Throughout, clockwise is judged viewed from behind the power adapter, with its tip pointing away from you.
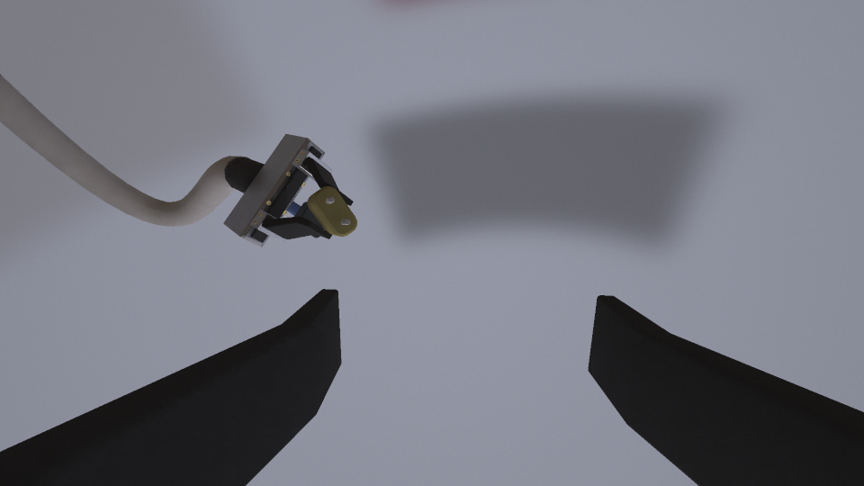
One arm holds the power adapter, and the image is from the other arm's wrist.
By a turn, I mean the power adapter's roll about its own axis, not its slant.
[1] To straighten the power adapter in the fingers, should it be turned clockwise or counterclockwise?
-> Clockwise
